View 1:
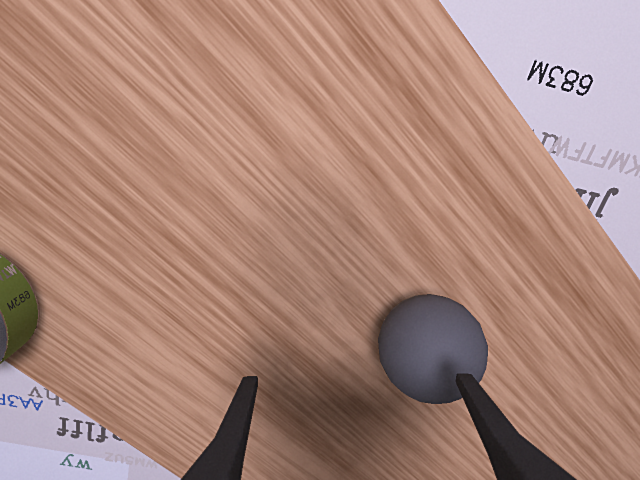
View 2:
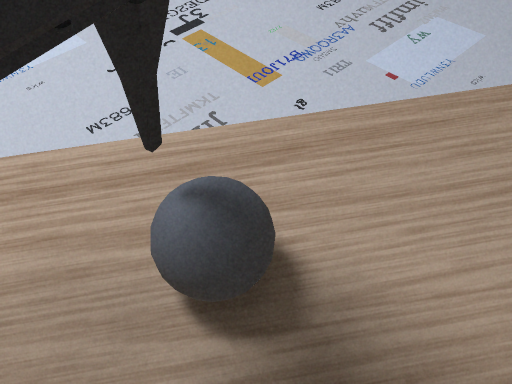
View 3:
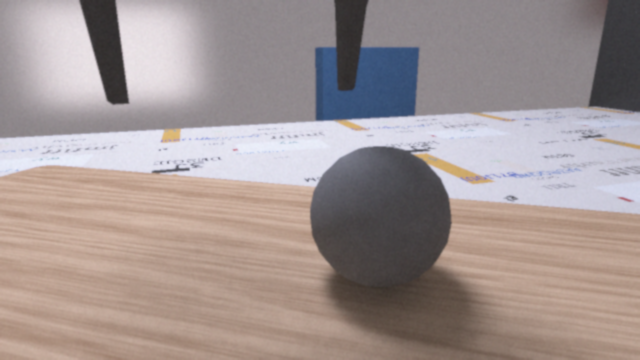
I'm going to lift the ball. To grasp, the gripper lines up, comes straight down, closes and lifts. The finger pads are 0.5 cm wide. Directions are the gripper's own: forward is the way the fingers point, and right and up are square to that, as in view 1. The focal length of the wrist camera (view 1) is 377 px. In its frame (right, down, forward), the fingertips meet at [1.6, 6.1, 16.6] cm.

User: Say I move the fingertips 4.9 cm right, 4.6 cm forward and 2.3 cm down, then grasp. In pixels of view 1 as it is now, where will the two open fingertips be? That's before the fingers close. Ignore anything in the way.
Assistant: [357, 356] and [508, 354]

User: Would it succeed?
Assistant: Yes
